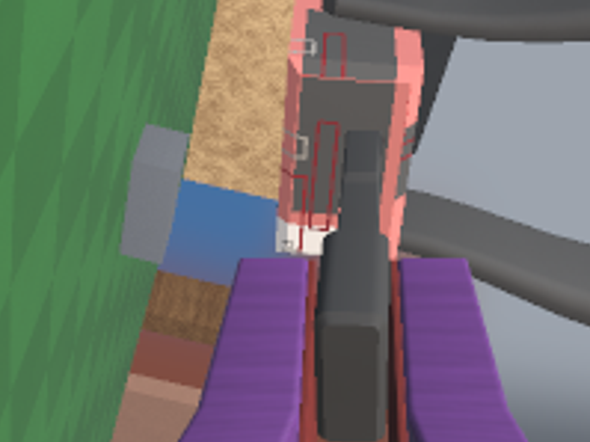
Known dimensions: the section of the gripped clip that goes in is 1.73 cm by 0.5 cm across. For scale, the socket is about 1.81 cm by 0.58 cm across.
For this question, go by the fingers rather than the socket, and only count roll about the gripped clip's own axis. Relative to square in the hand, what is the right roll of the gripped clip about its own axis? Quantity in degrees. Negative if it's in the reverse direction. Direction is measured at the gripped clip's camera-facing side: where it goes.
0
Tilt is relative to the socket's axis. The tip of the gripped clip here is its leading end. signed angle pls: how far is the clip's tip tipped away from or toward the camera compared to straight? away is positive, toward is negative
+2°
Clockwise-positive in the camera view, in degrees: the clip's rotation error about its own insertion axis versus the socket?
-5°
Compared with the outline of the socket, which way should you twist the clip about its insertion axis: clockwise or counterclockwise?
Twist it clockwise.
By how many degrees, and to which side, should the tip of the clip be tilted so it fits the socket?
2° to the left
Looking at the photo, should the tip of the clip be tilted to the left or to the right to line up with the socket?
To the left.
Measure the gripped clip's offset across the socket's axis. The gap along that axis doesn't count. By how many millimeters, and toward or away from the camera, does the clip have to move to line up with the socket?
7 mm away from the camera.
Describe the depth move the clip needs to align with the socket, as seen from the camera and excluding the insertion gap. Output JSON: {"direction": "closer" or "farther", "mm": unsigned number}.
{"direction": "farther", "mm": 7}
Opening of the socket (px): (360,180)
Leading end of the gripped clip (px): (363,175)
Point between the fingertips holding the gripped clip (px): (352,327)
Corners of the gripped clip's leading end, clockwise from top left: (346,130), (381,130), (379,218), (346,217)
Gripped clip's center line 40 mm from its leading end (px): (351,368)
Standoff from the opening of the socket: 9 mm
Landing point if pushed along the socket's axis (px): (363,142)
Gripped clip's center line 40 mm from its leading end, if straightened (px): (366,377)
